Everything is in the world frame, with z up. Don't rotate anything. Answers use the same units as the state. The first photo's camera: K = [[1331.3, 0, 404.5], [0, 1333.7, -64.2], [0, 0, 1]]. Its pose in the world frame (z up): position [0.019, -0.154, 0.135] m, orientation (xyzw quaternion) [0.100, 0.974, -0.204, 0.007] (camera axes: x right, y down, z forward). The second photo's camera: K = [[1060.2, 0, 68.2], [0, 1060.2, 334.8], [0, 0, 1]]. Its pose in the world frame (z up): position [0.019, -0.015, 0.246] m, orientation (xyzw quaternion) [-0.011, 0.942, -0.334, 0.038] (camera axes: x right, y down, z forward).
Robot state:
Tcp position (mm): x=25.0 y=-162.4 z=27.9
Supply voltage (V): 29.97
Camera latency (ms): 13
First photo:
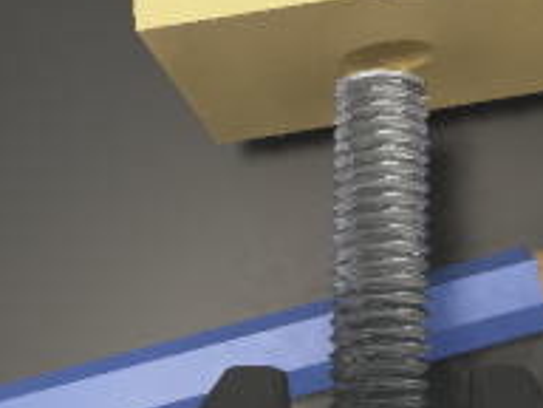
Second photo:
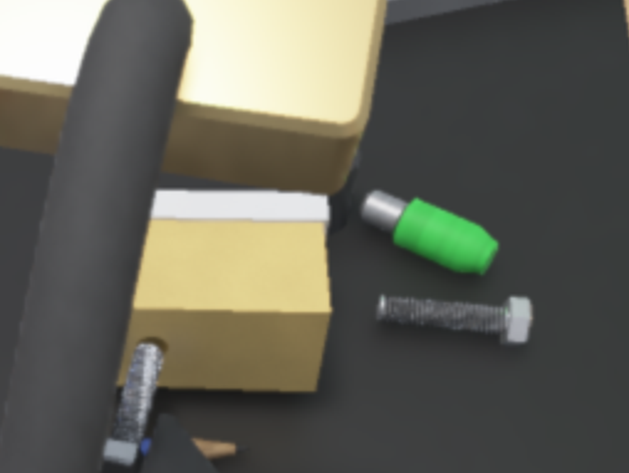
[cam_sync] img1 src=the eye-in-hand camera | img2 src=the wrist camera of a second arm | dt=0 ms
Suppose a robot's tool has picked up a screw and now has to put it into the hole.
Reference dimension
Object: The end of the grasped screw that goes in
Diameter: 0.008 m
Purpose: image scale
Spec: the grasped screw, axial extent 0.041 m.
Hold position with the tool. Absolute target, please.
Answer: x=25.0 y=-162.4 z=27.9
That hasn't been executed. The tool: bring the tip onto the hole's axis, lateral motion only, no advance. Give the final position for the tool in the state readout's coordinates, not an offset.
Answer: x=24.2 y=-162.4 z=28.3
